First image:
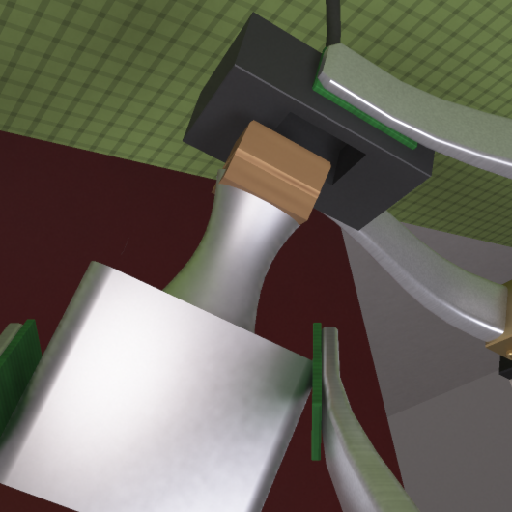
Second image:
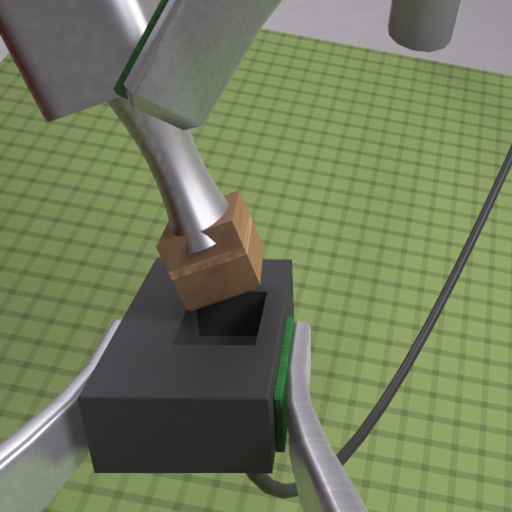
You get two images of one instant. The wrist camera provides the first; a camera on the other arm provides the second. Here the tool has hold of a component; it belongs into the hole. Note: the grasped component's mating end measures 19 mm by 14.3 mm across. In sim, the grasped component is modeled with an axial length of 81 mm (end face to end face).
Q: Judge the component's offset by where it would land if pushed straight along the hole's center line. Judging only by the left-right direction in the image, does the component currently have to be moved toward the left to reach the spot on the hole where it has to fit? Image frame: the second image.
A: Yes
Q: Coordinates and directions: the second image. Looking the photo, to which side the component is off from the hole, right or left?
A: Right
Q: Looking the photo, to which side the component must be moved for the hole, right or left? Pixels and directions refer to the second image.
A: Left
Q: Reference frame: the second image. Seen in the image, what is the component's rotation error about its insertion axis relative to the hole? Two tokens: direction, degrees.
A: anticlockwise 6
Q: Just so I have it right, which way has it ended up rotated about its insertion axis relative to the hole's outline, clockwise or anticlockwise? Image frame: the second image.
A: Anticlockwise
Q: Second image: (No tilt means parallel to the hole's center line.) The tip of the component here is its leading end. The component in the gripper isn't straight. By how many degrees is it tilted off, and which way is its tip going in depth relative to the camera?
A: 7°, tip toward the camera
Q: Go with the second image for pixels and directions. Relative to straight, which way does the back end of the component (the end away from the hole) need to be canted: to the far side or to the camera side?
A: Camera side
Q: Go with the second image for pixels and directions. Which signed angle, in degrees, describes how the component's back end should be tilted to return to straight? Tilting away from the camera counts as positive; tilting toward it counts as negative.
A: -7°
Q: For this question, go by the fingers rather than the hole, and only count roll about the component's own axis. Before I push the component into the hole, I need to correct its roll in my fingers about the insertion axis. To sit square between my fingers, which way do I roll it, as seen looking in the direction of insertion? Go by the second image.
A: Counterclockwise
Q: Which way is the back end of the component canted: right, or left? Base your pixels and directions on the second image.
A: It's canted left.
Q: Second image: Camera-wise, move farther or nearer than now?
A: Nearer
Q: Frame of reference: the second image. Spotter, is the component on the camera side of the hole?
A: No
